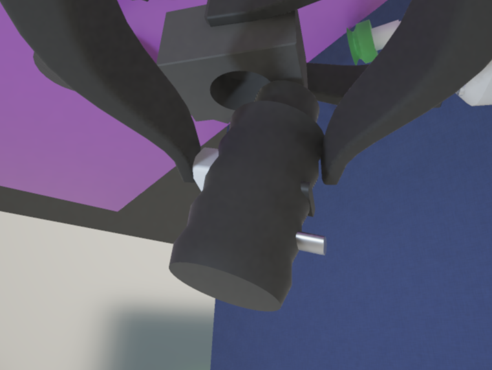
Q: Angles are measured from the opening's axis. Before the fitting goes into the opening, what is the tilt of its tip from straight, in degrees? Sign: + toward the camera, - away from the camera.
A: -7°
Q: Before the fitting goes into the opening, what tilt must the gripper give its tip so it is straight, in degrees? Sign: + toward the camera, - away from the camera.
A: +7°
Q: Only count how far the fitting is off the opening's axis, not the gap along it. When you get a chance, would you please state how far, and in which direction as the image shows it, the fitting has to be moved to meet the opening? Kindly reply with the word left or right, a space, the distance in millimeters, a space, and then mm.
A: left 19.1 mm
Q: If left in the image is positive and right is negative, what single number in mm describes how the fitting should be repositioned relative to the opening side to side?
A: +19.1 mm
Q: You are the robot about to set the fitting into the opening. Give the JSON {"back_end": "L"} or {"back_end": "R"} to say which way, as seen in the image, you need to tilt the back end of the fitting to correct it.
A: {"back_end": "R"}
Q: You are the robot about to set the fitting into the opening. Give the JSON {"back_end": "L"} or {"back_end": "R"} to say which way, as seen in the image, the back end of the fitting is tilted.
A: {"back_end": "L"}
